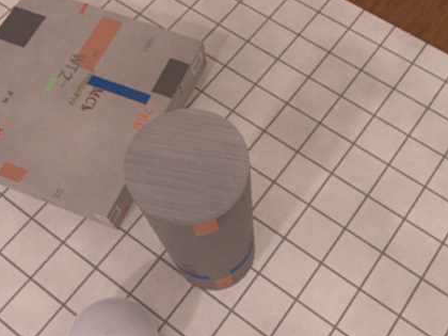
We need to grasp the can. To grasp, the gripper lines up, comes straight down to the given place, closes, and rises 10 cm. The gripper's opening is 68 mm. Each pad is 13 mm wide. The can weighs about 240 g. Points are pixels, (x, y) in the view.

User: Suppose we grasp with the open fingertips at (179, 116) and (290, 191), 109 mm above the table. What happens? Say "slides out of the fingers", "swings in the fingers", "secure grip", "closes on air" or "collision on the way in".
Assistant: slides out of the fingers
